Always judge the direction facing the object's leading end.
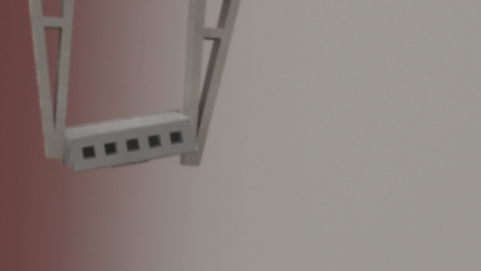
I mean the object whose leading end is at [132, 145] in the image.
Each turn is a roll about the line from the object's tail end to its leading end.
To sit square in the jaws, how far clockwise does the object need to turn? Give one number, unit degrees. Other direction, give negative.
13
